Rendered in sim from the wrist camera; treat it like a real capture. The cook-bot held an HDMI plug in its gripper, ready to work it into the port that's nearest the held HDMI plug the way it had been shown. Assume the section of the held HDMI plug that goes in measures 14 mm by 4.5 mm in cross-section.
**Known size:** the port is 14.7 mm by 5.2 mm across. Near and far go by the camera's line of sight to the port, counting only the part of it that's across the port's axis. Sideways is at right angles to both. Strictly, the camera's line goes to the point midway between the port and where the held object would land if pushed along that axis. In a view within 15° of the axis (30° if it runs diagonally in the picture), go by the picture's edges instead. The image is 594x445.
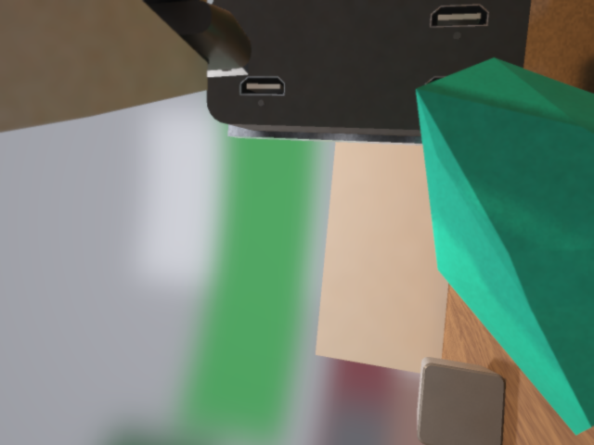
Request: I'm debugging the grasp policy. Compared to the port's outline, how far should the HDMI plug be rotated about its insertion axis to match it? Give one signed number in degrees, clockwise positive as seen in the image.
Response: 5°
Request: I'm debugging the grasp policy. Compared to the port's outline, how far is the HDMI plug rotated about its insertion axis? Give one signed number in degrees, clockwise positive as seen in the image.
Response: -5°
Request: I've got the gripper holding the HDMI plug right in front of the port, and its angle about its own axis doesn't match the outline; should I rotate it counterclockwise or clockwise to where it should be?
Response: Rotate it 5° clockwise.
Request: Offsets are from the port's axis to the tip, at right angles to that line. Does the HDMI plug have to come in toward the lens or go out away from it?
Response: out
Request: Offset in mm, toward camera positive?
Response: 4.8 mm
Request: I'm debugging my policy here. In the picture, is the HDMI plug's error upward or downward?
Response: Downward
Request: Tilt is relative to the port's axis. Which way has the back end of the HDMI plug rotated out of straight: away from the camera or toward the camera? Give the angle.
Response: Toward the camera, 4°
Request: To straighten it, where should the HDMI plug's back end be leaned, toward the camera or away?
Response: It should be leaned away from the camera.
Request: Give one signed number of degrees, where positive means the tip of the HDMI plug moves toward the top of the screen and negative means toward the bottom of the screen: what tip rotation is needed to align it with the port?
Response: 8
